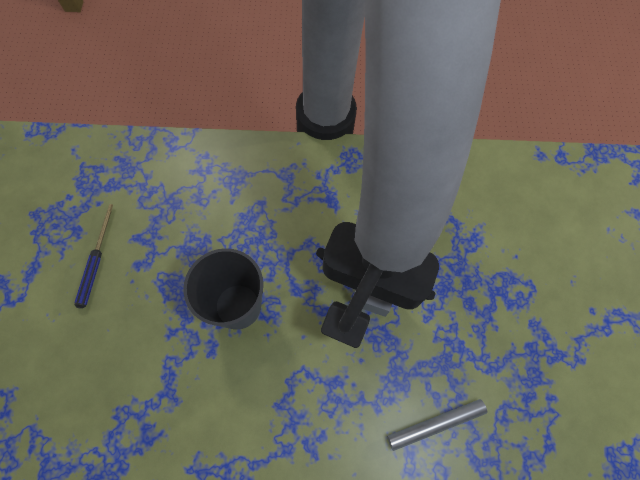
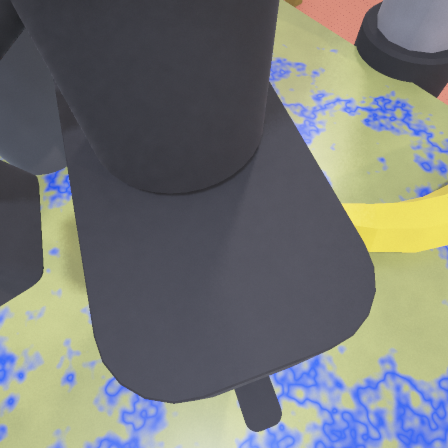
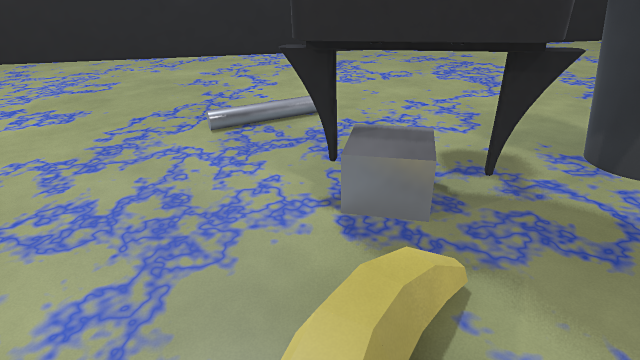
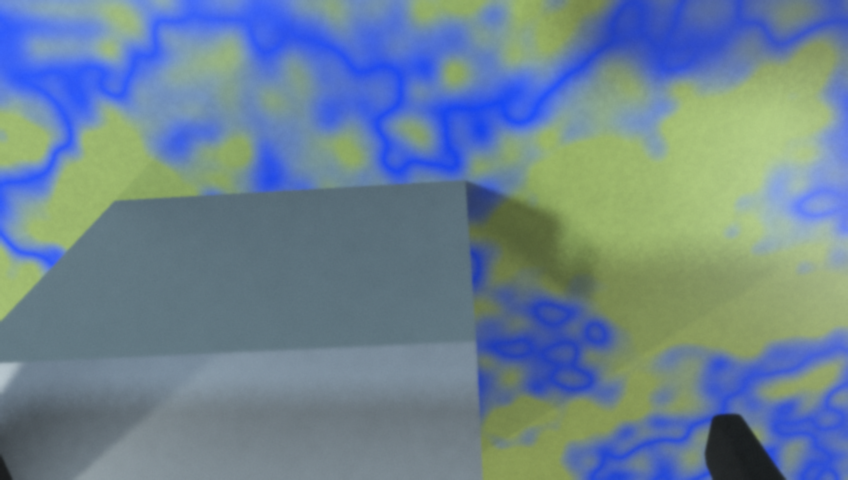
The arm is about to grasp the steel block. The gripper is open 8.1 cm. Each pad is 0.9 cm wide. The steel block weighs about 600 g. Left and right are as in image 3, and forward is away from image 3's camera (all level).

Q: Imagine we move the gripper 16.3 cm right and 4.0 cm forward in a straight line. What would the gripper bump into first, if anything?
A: The steel block
